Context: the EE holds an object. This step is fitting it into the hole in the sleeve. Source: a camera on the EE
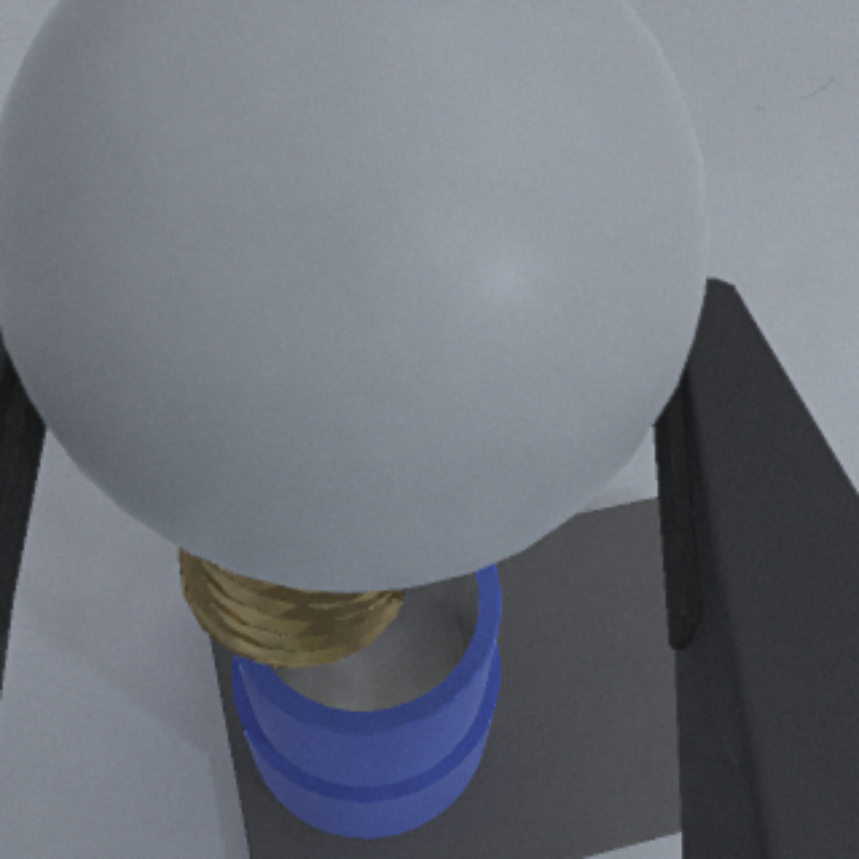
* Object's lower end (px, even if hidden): (294, 565)
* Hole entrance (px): (364, 598)
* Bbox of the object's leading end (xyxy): [187, 474, 398, 664]
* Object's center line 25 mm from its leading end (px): (315, 455)
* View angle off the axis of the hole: 20°
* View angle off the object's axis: 25°
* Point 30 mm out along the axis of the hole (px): (361, 492)
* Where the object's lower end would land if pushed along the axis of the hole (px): (299, 594)
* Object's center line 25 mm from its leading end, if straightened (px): (279, 468)
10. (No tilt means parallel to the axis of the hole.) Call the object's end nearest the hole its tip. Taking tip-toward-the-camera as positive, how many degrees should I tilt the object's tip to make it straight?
-3 degrees
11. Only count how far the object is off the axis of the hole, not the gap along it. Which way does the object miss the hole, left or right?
left
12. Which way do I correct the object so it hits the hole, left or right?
right
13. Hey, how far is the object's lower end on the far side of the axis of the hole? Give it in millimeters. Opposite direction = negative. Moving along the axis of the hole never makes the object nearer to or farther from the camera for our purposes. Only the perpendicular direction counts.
+1.4
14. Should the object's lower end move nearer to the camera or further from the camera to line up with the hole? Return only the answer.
Nearer
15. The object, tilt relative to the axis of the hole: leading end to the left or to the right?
Left
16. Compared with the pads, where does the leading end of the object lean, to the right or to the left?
Left
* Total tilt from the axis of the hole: 9°
